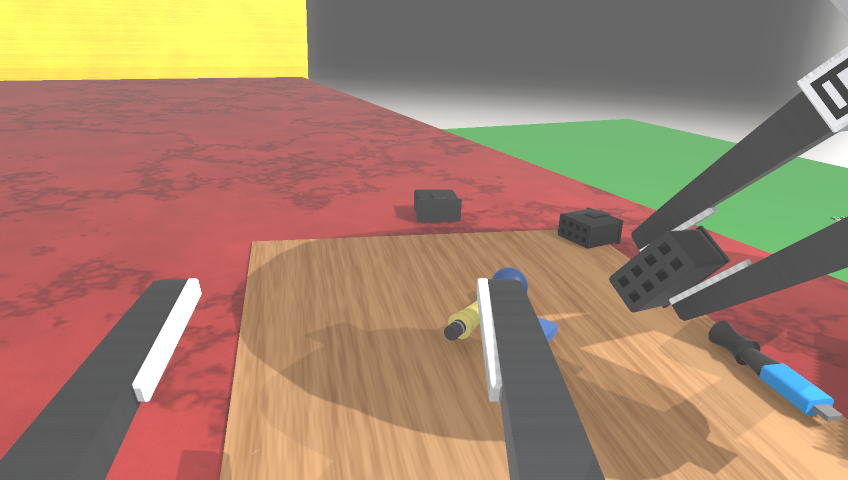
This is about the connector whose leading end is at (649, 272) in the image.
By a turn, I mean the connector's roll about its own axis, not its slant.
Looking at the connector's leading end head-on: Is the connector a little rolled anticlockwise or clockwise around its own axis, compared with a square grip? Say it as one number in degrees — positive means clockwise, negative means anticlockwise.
-9
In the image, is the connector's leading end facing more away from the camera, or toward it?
toward
